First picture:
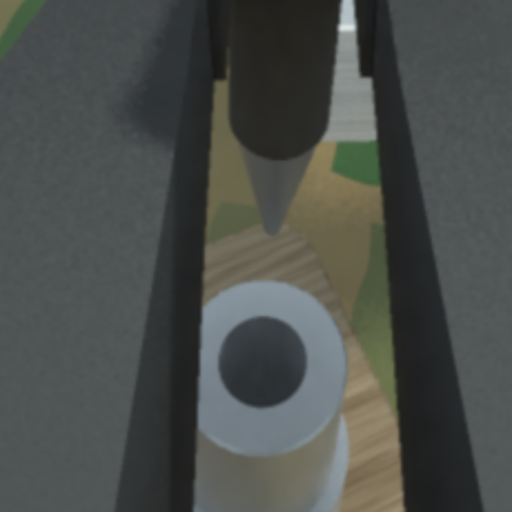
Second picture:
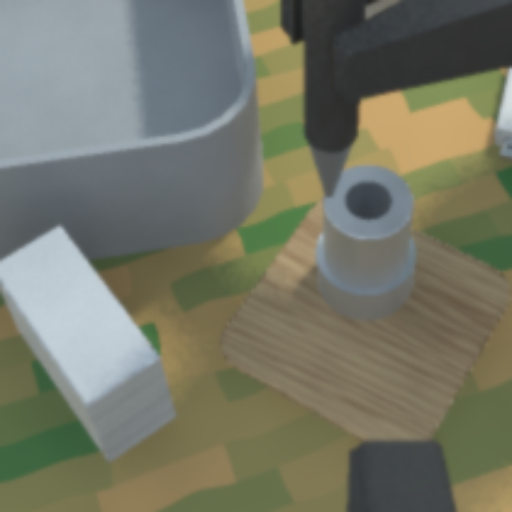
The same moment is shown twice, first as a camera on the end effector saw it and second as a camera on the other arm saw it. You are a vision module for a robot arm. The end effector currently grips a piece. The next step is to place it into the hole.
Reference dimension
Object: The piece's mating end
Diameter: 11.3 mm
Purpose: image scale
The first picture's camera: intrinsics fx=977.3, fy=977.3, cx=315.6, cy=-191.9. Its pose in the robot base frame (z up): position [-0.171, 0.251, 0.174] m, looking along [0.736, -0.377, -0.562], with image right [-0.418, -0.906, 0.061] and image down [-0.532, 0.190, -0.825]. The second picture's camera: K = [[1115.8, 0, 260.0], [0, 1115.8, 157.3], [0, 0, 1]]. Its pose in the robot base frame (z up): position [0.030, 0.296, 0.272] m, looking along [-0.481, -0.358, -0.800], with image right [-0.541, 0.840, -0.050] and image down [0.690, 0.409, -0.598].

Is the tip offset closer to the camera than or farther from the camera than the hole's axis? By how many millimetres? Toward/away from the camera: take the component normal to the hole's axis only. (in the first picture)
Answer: 11.6 mm farther
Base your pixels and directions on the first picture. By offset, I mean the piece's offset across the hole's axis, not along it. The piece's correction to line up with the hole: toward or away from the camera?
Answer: Toward
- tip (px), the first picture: (272, 228)
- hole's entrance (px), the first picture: (262, 360)
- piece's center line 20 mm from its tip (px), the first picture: (277, 136)
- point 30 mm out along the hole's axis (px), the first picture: (270, 228)
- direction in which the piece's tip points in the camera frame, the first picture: [-0.06, 0.81, 0.58]
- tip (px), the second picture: (329, 194)
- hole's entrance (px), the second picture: (368, 200)
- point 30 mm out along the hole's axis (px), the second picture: (371, 126)
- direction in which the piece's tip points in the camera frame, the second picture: [0.03, 0.61, 0.79]
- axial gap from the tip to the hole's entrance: 11.7 mm
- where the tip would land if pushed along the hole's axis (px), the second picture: (329, 221)
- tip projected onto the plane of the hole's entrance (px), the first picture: (269, 276)
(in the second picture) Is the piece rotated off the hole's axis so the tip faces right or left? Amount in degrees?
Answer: 1° left
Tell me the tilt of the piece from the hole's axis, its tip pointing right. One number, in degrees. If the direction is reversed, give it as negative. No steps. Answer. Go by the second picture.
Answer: -1
